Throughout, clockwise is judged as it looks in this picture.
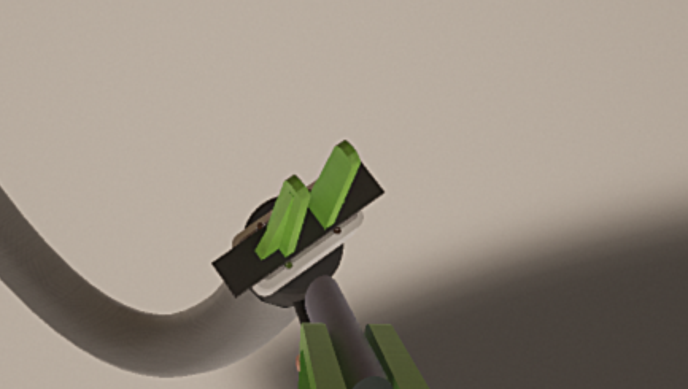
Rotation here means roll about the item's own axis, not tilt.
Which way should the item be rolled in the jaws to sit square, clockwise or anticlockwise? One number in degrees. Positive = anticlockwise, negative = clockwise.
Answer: 13

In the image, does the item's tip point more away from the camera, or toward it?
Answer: away
